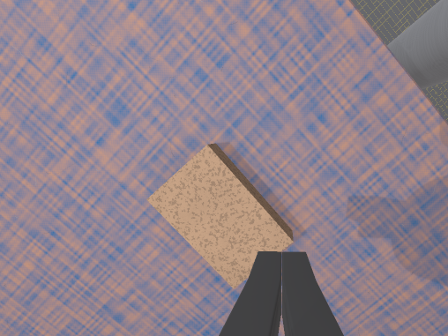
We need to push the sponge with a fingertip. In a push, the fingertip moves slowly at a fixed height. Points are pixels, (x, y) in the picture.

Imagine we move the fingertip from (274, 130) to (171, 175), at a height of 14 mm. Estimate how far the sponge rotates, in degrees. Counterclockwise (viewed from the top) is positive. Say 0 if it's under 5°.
40
